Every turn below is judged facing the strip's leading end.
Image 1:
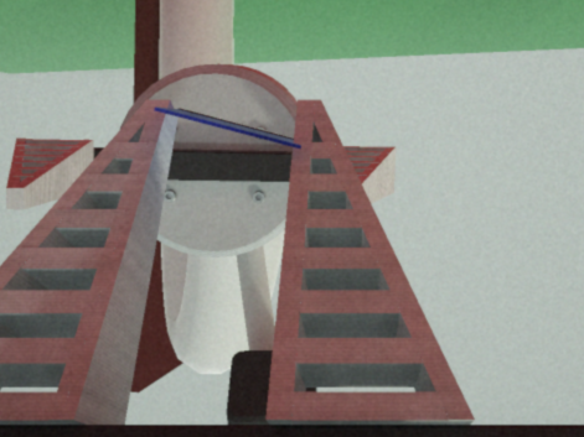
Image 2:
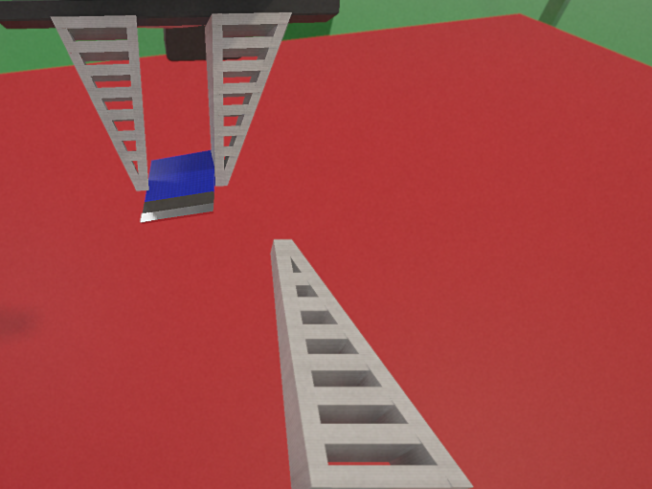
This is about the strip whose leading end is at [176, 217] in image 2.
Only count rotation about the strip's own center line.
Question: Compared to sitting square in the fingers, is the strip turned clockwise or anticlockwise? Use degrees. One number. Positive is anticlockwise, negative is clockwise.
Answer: +15
